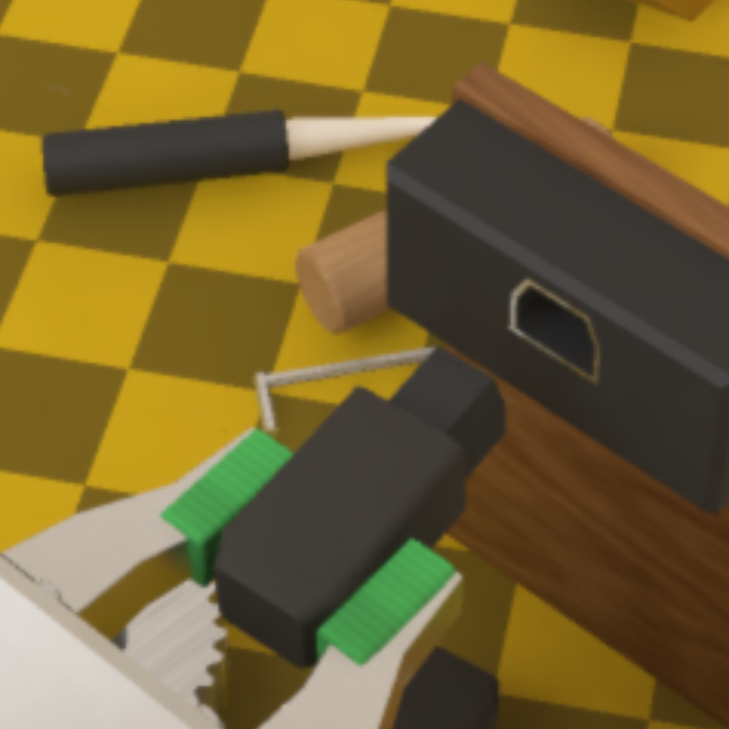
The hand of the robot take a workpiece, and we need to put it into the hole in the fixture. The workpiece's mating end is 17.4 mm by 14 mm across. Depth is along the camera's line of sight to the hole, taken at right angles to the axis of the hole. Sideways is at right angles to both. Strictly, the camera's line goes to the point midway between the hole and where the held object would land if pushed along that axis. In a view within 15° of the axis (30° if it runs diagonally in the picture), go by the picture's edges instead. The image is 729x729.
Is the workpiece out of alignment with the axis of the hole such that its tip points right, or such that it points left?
left

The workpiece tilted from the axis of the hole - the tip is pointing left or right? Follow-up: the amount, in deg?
left, 3°

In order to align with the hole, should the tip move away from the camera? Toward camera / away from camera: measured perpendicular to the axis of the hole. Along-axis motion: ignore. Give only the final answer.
no

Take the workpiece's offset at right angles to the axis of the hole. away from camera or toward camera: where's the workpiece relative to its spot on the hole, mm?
away from camera, 7 mm

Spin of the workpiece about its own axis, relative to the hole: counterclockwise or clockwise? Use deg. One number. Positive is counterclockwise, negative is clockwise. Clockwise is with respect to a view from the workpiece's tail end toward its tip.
1
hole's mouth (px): [555, 327]
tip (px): [466, 385]
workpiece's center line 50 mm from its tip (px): [287, 587]
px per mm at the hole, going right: 5.6
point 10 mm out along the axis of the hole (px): [521, 362]
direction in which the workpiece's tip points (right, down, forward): [0.56, -0.55, 0.62]

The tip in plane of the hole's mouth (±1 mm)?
no
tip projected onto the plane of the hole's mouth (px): [525, 326]
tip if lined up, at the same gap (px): [495, 387]
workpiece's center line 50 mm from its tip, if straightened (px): [275, 575]
